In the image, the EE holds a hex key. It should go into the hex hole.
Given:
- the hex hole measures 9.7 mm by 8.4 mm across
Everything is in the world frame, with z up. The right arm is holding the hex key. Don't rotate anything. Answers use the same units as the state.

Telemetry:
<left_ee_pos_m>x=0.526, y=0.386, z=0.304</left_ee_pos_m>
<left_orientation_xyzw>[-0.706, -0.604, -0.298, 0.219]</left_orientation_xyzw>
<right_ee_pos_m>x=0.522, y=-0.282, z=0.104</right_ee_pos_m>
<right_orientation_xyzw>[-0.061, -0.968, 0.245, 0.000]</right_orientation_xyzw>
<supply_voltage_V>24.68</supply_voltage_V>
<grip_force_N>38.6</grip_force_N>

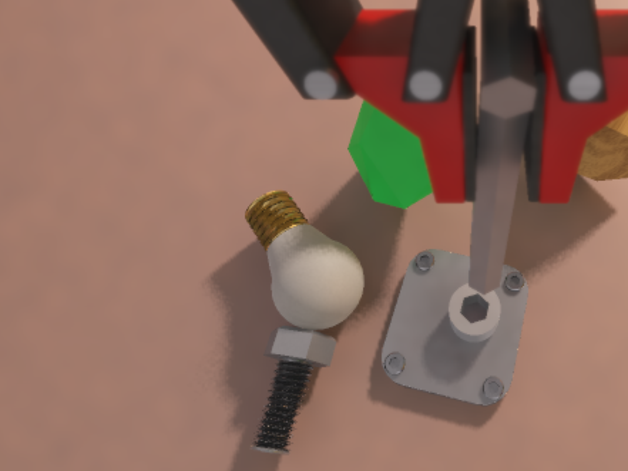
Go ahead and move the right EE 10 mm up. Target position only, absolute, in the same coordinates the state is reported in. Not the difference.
x=0.522, y=-0.282, z=0.114
